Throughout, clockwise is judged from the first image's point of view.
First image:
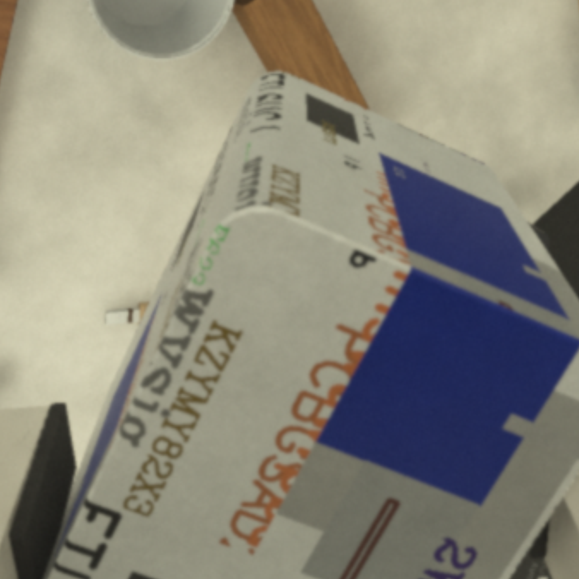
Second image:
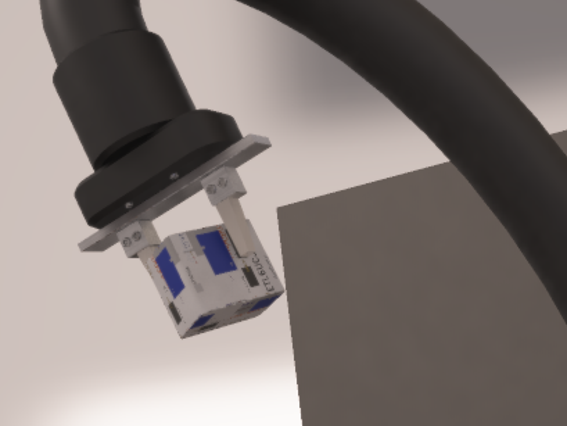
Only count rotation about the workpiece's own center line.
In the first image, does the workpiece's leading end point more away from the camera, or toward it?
Away
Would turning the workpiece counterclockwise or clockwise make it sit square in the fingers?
Counterclockwise
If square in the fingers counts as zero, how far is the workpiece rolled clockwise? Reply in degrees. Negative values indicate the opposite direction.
28
